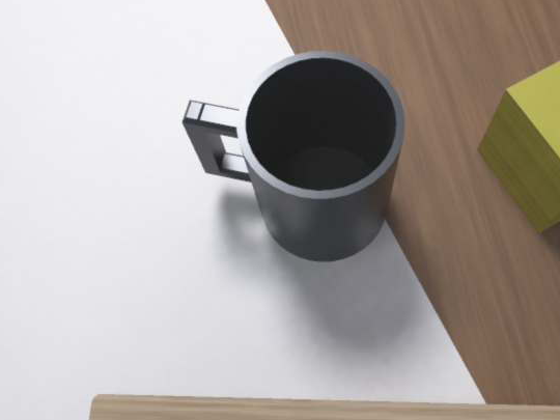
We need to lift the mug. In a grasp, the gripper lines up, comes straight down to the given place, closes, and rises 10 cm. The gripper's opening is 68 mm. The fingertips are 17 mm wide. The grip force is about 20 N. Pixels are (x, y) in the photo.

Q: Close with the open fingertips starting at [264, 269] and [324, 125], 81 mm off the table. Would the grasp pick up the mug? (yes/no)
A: yes
